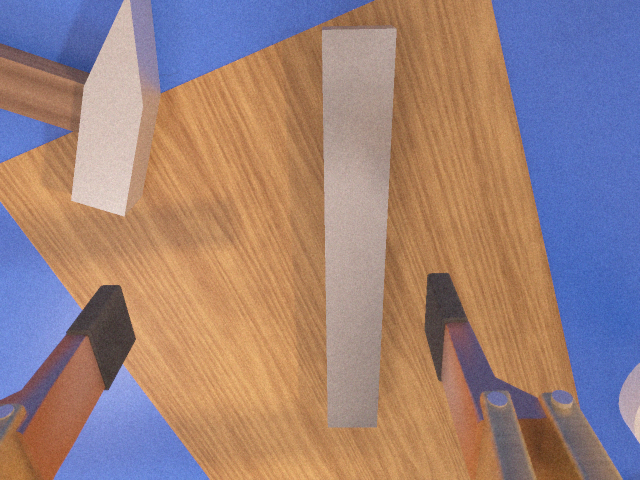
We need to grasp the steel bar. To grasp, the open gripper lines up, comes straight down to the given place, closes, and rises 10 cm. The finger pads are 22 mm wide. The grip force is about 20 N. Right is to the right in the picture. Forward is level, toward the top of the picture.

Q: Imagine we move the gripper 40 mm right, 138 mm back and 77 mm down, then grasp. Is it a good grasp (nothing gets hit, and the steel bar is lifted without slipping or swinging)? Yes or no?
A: No

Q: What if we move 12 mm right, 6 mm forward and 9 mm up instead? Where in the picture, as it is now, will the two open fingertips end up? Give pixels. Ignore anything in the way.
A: (151, 315) and (467, 304)

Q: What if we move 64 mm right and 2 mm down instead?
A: (304, 311) and (603, 301)
